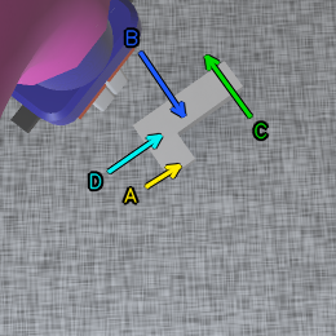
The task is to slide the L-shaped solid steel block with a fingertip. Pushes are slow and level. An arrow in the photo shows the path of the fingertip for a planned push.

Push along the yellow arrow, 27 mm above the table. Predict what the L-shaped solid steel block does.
It slides, and turns counterclockwise by about 20° (seen from above).
